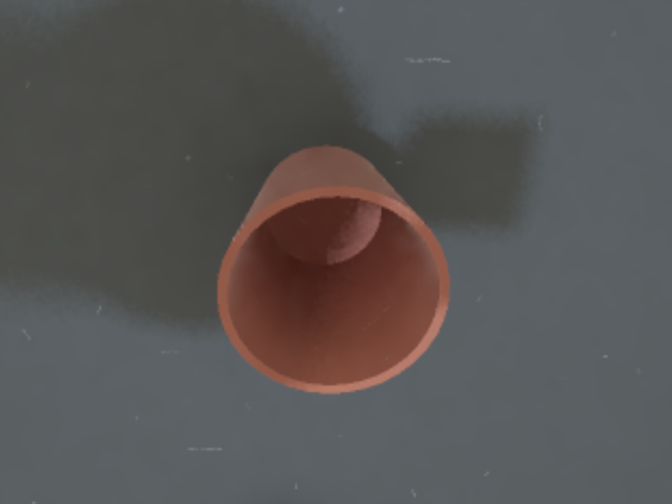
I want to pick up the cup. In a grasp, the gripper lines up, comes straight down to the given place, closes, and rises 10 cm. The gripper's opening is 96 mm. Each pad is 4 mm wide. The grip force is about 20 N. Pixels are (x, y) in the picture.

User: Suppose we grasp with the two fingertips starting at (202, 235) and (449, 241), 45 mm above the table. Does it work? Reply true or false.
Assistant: true
